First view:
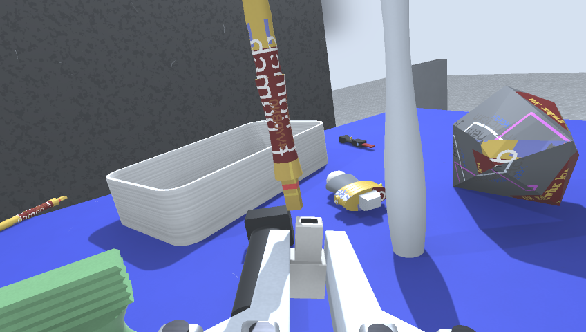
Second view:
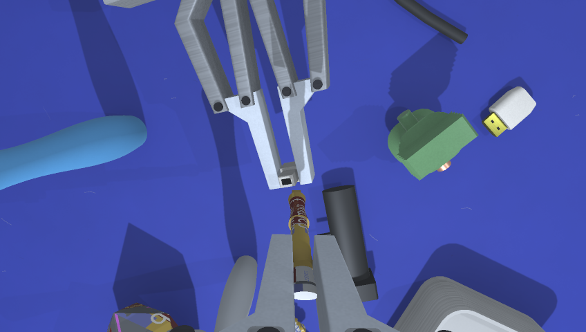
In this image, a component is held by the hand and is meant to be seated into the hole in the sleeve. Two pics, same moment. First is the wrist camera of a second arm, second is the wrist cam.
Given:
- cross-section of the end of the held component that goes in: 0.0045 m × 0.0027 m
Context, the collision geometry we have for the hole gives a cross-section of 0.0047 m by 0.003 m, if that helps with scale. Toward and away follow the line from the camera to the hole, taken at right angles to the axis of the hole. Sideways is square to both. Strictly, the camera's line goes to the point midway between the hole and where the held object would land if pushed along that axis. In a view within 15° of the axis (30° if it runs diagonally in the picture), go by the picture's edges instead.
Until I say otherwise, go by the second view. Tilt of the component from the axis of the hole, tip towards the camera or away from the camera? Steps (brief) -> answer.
Tip at (296, 192)
50 mm back along its center line: (299, 235)
If it were straight, that would be at (272, 237)
The difference has a component of 14.2 px towards the camera
At about 2.37 px/mm, that's 14.2 / 2.37 = 6.0 mm
Its back end leans asin(6.0 / 50) = 7° that way, so its tip points away from the camera
Final answer: Away
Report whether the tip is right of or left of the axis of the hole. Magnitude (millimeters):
7.2 mm right
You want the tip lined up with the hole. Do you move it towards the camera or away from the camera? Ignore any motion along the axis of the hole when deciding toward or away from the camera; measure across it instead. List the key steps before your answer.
The second view: tip at (296, 192), hole at (286, 181)
The first view: tip at (295, 208), hole at (309, 220)
Let g be the gap along the axis, d the offset away from the second view's camera, and s the offset to the right in the second view
s ≈ 7.2 mm
In the second view it looks 1.8 mm out along the axis: 0.37 g + 0.93 d - 0.05 s = 1.8
In the first view it looks 3.5 mm out along the axis: 0.89 g + 0.36 d + 0.28 s = 3.5
Solving: g = 0.9 mm, d = 2.0 mm
Final answer: Towards
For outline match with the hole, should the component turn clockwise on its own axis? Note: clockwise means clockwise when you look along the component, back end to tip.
No
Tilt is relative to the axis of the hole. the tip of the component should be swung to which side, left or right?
right
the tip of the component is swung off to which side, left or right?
left
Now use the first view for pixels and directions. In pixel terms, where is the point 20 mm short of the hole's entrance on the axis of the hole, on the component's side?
(312, 155)
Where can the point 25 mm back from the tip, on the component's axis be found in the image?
(280, 129)
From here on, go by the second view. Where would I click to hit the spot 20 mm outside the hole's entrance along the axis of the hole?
(277, 195)
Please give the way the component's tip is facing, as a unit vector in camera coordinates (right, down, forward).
[-0.01, -0.26, 0.97]
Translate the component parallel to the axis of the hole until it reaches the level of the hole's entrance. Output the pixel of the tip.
(296, 192)
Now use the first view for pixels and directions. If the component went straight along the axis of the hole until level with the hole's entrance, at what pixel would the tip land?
(295, 211)
